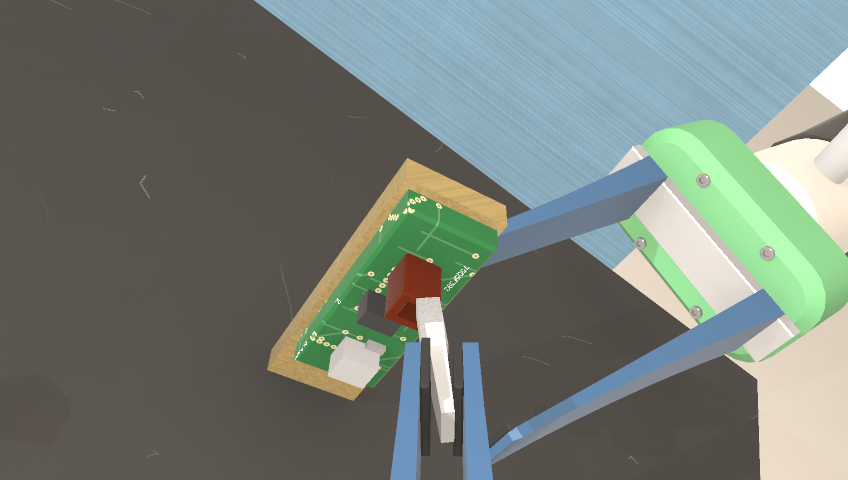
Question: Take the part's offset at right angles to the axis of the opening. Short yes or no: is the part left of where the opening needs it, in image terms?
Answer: No
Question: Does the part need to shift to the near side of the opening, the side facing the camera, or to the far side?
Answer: far
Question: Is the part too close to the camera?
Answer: Yes.
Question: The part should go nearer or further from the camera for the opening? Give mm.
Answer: Further, 6 mm.
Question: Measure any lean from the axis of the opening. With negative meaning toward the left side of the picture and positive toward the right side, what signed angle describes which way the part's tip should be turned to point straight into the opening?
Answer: +7°
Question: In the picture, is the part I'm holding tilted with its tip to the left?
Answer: Yes
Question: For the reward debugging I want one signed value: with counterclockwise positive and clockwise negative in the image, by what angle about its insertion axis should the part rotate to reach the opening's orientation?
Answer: -30°
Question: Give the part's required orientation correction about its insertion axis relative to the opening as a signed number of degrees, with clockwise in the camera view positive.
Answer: 30°
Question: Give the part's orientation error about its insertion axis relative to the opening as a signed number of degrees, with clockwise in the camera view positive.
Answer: -30°
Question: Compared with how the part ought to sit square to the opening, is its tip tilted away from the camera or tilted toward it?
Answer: Away from the camera
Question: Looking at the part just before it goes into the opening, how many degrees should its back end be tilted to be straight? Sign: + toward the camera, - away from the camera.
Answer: -7°
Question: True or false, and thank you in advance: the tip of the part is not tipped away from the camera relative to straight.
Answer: False
